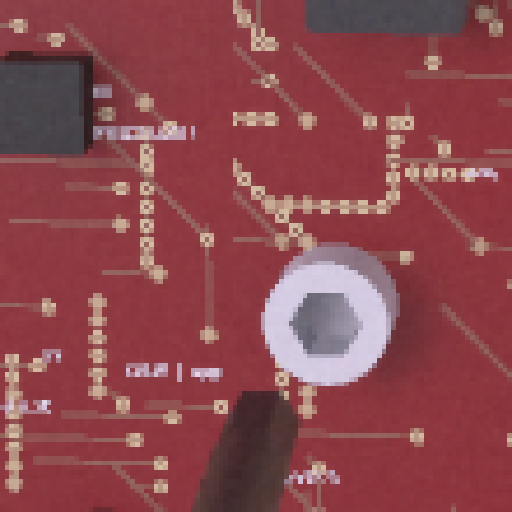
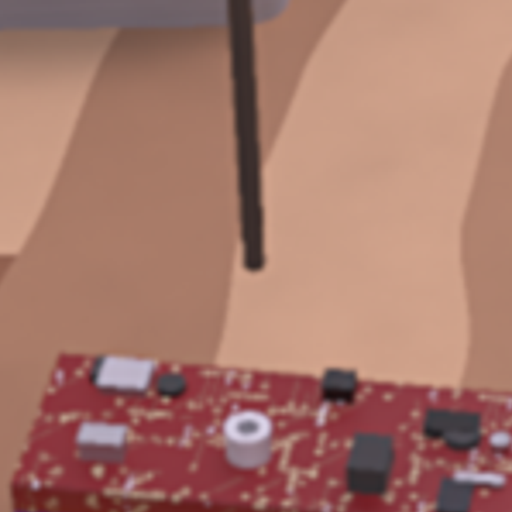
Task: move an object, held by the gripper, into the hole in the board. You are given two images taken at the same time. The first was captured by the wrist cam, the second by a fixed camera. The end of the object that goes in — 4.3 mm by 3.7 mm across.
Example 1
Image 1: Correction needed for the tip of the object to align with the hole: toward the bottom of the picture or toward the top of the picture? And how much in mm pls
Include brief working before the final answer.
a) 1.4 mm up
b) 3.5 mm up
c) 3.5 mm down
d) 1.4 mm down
Tip at (262, 421), hole at (325, 324)
Gap along the axis ≈ 38.3 mm
Pushed straight in, it lands at (339, 273)
Its miss has a component of 51.2 px toward the top of the picture
Scale that way ≈ 14.6 px/mm
Offset = 51.2 / 14.6 = 3.5 mm
So: c
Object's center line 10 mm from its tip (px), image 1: (249, 465)
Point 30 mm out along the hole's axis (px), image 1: (266, 442)
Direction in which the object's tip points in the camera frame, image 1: [-0.05, -0.21, 0.98]
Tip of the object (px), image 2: (254, 266)
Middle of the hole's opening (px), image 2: (247, 427)
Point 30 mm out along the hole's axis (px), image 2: (238, 298)
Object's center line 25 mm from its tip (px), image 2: (248, 155)
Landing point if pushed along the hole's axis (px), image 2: (265, 432)
